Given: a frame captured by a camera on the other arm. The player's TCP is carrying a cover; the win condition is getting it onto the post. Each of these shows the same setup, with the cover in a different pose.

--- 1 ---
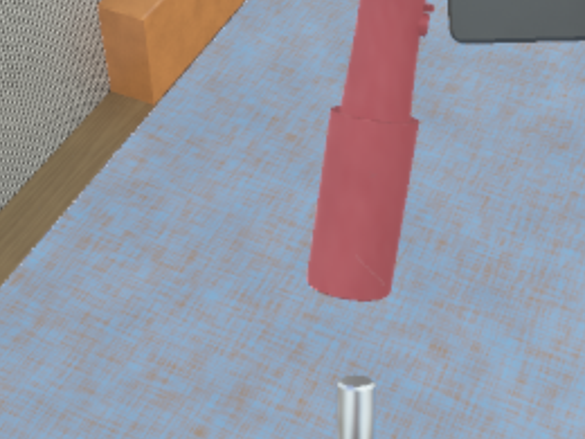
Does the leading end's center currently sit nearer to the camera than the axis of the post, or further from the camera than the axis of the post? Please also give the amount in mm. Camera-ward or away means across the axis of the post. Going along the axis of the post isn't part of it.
3.1 mm further
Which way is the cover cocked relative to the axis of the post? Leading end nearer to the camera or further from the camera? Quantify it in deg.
3° further
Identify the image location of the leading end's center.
[348, 286]
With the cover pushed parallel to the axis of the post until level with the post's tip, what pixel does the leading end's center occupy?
[347, 372]
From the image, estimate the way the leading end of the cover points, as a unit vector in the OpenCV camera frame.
[-0.13, 0.95, 0.28]

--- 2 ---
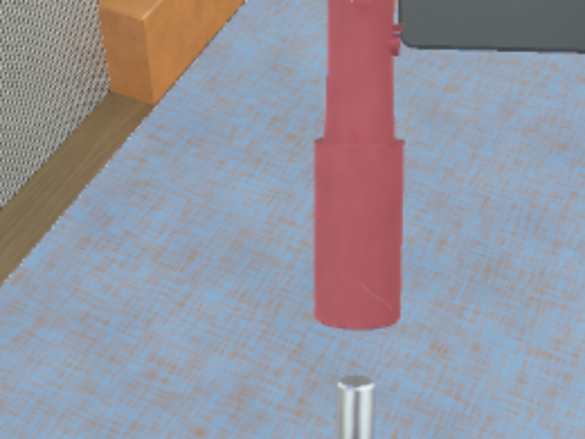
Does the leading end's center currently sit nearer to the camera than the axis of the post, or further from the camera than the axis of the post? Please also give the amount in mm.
0.0 mm
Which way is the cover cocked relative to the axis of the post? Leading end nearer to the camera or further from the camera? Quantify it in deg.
0°
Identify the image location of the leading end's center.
[357, 317]
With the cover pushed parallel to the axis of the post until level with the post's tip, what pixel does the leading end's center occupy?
[356, 381]
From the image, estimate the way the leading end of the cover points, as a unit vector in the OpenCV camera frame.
[0.00, 0.97, 0.23]

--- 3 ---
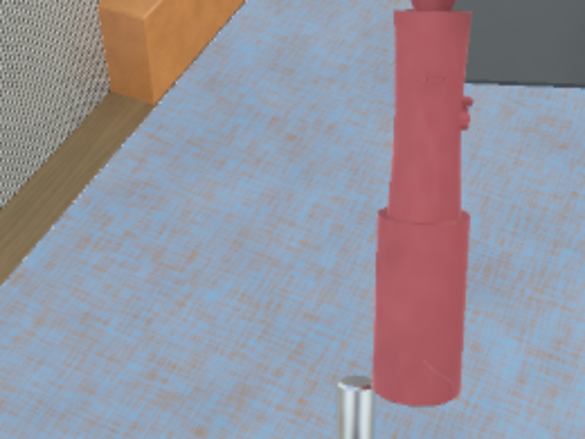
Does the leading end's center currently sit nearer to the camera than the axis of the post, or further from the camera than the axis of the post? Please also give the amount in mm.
3.3 mm nearer
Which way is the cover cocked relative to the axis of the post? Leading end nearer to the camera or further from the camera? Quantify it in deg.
2° further
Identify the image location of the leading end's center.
[416, 389]
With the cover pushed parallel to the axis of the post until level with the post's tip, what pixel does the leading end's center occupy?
[415, 391]
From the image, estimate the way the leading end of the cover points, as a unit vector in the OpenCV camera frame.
[-0.01, 0.97, 0.26]

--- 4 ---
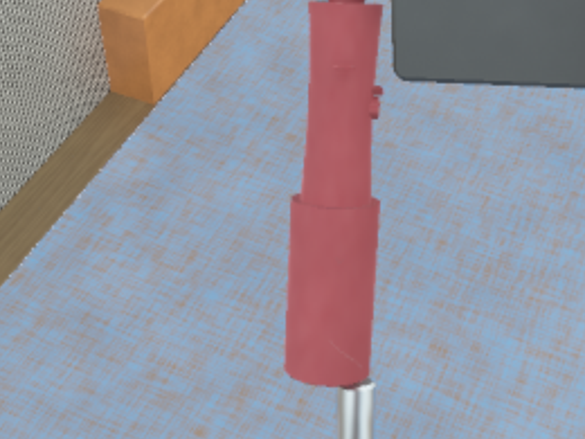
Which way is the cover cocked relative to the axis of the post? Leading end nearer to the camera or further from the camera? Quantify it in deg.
1° further
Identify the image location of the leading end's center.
[326, 371]
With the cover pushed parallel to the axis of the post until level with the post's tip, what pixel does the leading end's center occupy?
[326, 380]
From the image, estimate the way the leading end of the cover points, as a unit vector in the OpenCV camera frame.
[-0.04, 0.97, 0.25]

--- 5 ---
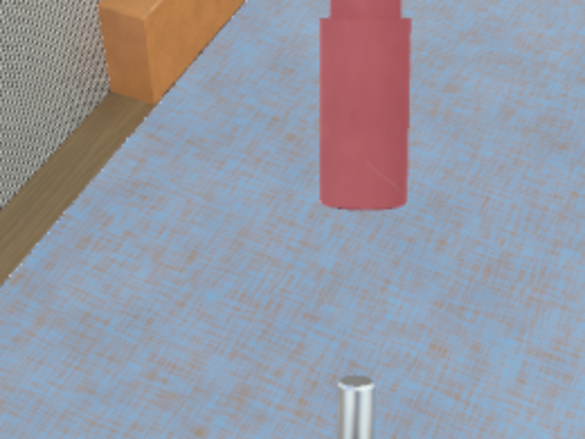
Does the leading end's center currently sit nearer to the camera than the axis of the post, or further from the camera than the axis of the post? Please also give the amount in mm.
1.7 mm further
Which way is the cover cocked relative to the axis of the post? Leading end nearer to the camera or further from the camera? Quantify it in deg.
0°
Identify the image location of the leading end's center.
[363, 202]
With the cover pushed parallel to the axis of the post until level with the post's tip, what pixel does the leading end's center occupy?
[360, 376]
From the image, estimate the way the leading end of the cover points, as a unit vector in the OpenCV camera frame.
[0.00, 0.97, 0.23]

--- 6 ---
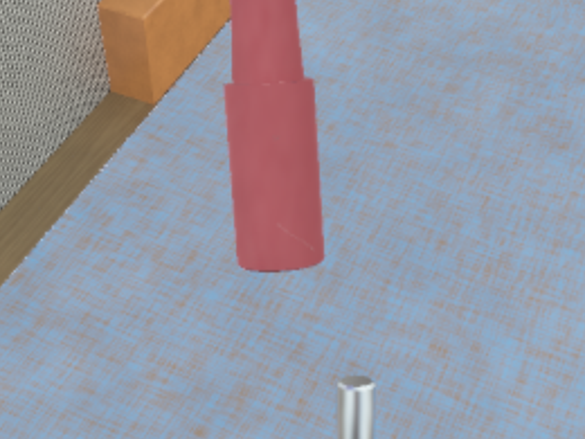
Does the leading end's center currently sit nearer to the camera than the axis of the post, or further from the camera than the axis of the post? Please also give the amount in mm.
0.4 mm further
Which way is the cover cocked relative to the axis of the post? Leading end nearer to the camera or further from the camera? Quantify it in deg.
1° nearer
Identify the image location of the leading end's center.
[281, 262]
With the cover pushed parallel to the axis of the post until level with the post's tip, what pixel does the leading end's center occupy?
[281, 379]
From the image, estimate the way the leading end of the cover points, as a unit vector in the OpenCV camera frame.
[0.06, 0.98, 0.20]
